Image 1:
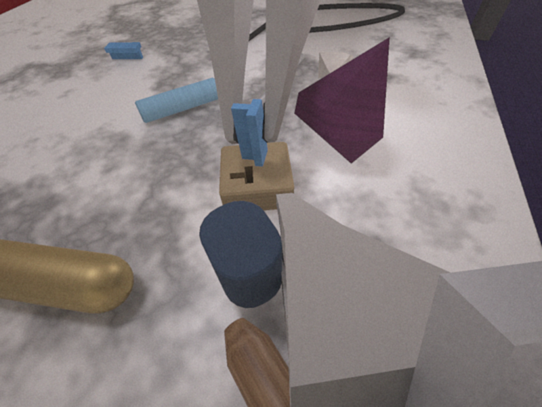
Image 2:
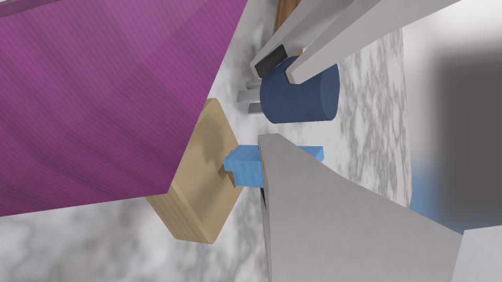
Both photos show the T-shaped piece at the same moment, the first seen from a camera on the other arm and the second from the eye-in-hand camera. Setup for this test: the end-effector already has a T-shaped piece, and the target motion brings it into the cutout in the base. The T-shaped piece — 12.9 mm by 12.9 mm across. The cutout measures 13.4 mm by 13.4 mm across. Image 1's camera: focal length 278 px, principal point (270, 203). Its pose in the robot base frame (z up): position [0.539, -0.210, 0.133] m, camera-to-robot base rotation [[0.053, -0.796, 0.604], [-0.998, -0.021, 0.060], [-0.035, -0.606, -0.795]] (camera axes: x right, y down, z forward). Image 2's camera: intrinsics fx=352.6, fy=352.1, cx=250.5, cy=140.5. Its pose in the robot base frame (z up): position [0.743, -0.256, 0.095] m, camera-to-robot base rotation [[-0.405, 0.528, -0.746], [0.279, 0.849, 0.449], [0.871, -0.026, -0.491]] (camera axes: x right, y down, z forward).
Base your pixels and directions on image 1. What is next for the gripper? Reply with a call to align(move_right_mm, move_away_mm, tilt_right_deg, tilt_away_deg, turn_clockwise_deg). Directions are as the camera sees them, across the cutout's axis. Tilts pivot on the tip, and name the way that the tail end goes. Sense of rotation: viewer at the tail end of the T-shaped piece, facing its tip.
align(-8.5, -4.9, 3, -1, -16)
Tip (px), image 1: (254, 157)
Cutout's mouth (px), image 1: (241, 175)
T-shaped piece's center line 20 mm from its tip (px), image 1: (248, 127)
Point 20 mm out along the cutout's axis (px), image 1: (236, 148)
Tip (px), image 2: (234, 167)
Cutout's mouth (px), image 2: (231, 172)
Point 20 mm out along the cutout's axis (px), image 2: (276, 173)
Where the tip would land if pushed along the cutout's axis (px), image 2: (217, 167)
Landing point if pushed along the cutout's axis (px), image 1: (255, 167)
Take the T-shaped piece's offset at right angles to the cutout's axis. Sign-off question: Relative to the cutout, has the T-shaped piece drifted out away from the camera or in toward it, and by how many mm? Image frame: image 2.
In toward the camera, 9.6 mm
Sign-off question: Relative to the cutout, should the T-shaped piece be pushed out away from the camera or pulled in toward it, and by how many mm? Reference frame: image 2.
Out away from the camera, 9.6 mm
